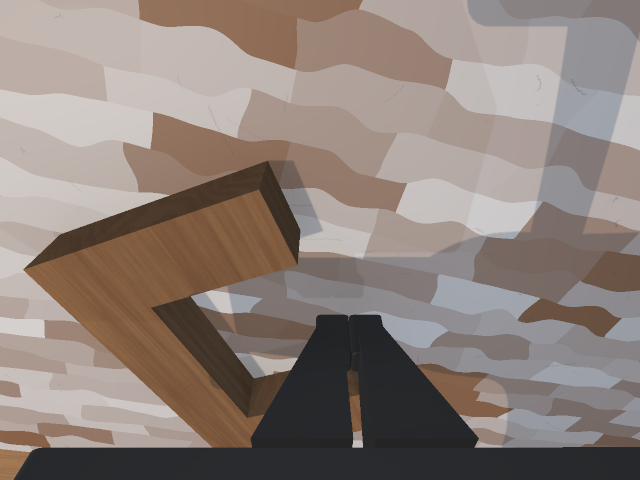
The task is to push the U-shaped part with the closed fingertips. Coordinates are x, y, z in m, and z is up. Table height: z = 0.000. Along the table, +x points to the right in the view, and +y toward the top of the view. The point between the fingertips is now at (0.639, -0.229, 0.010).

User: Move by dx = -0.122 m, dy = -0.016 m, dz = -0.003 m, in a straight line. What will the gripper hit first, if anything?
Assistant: The U-shaped part
